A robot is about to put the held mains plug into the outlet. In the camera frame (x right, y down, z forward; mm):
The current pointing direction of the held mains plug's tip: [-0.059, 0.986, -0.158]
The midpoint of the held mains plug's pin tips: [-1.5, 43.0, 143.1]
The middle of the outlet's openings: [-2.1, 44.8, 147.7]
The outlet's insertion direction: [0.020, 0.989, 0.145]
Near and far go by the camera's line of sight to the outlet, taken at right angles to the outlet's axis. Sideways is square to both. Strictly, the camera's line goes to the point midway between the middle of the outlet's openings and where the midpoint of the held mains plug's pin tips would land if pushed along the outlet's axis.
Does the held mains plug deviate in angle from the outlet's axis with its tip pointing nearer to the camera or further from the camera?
Nearer

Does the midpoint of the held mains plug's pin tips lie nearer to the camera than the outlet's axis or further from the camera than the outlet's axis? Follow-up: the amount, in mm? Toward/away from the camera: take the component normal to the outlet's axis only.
4.3 mm nearer

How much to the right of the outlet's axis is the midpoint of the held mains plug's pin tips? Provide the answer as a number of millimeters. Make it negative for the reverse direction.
0.6

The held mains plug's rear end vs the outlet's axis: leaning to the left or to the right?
Right
